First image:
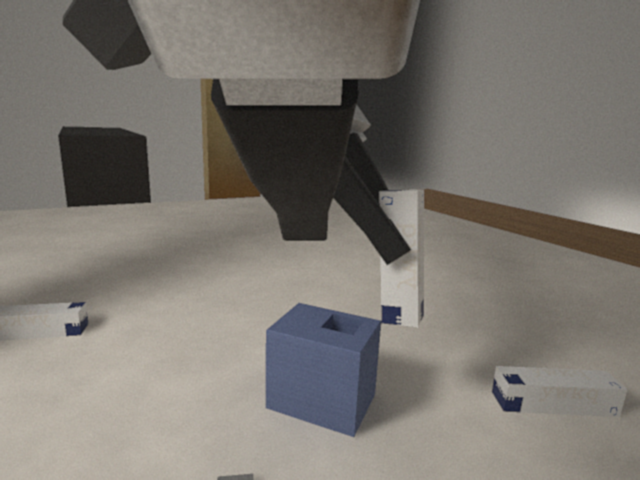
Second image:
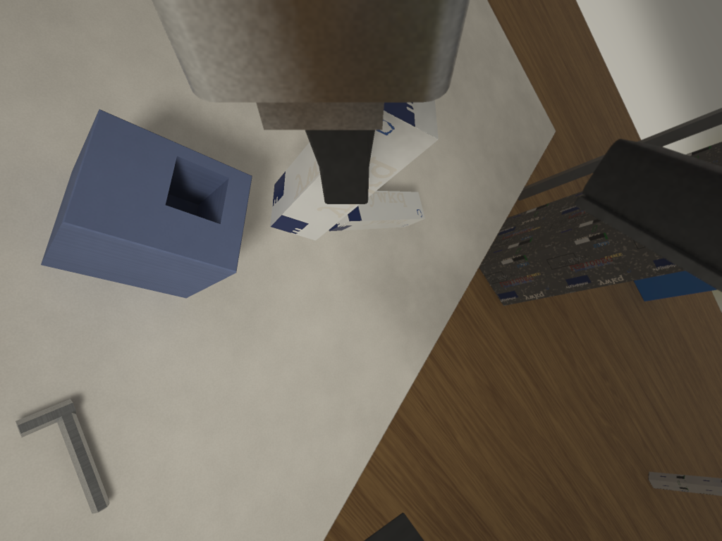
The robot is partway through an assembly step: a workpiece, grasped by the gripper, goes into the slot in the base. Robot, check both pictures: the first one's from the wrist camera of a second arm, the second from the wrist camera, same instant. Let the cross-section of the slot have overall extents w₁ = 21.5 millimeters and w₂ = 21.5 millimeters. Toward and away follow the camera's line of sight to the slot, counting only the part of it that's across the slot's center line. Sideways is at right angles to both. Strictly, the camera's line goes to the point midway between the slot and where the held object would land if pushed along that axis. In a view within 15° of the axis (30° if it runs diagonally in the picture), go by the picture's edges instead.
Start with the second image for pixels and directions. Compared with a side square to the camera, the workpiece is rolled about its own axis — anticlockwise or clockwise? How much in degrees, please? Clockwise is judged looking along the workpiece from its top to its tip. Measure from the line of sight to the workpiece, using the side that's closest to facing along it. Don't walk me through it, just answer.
anticlockwise, 33°
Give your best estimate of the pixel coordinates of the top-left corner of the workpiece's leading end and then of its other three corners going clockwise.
(274,184), (317,199), (315,240), (270,226)
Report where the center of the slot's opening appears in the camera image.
(199,190)
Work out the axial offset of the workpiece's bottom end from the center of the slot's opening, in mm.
11 mm
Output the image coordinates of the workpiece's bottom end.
(295,212)
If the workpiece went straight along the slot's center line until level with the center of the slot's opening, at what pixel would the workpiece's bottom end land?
(281,220)
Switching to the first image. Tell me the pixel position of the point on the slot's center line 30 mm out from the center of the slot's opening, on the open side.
(345,279)
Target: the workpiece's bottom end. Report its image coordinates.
(403,319)
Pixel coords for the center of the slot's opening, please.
(342,323)
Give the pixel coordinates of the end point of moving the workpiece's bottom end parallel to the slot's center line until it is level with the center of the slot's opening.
(401,336)
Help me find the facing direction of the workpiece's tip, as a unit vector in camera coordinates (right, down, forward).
[0.04, 0.99, 0.14]
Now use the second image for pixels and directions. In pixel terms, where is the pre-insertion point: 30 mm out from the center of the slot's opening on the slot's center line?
(232,159)
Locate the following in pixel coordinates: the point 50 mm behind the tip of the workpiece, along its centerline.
(360,147)
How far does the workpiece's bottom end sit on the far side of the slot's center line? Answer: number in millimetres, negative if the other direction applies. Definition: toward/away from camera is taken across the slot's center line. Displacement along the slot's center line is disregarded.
23
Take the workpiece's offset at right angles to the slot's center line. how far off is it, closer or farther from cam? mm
farther, 23 mm
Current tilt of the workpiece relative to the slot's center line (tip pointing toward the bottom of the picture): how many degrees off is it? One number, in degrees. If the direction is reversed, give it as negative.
9
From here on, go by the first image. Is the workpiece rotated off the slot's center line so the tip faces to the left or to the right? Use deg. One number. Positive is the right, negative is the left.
5
